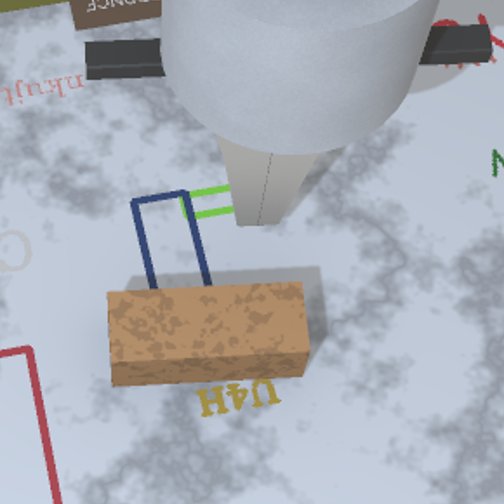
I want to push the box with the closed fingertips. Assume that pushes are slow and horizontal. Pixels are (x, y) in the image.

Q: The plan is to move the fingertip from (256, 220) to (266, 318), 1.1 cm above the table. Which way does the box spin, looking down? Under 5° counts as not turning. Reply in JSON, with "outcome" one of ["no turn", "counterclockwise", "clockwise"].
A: {"outcome": "clockwise"}
